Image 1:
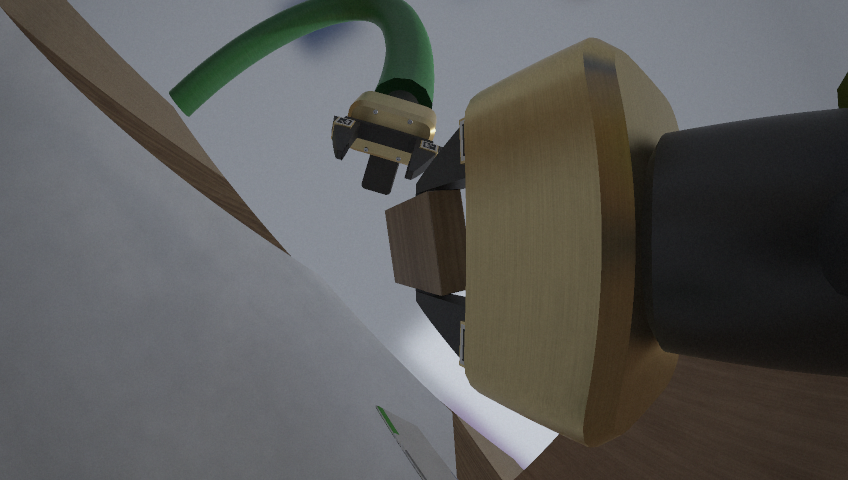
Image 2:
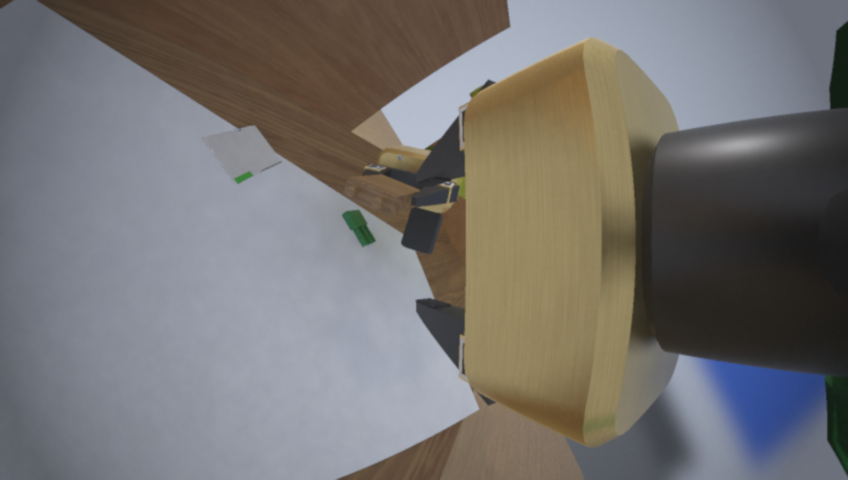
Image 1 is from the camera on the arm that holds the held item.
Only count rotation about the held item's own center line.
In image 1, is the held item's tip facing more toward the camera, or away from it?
Away
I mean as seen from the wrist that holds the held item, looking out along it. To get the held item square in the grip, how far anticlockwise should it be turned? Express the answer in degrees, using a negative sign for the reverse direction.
-8
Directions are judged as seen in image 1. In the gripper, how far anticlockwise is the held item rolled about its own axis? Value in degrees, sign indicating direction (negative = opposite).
8
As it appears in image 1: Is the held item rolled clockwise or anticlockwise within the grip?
Anticlockwise
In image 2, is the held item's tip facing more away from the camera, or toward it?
Toward
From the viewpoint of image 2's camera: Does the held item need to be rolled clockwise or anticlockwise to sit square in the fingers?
Anticlockwise
